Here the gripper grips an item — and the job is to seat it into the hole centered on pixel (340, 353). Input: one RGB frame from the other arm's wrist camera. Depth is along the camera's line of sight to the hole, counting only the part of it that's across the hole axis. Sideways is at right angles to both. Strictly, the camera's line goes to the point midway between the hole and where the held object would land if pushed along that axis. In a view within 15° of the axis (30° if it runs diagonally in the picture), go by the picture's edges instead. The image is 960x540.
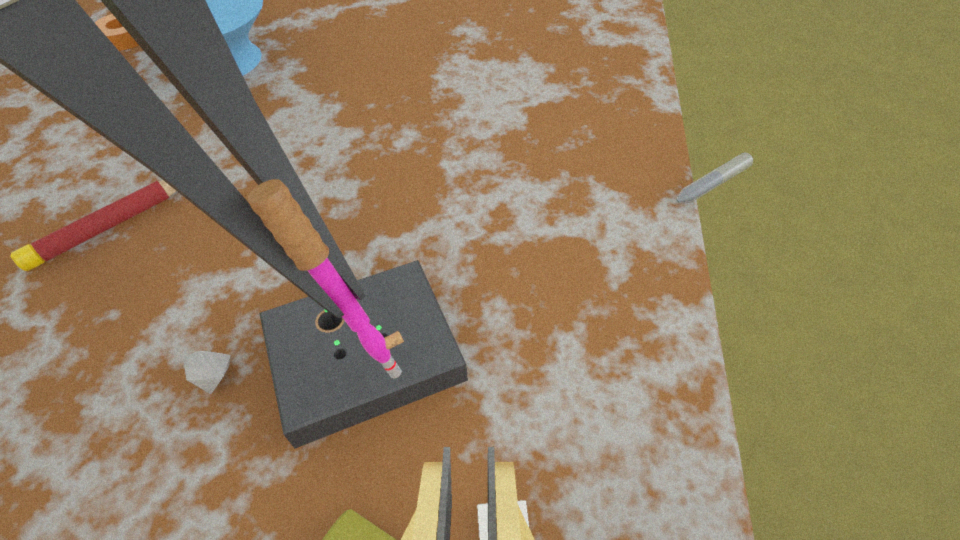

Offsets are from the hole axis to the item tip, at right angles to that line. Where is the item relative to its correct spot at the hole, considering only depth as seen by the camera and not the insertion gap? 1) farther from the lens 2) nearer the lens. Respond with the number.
2

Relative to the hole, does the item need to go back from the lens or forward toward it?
Back from the lens, 23.6 mm.

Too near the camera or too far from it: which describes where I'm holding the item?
Too near the camera.

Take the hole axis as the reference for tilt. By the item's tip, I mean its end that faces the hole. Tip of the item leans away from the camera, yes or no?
No

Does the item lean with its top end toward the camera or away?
away

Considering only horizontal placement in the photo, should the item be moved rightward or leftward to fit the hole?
It should be moved leftward.

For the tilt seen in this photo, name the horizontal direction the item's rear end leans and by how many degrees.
Left, 11°

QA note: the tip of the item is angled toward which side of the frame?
Right

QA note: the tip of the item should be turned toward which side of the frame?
Left
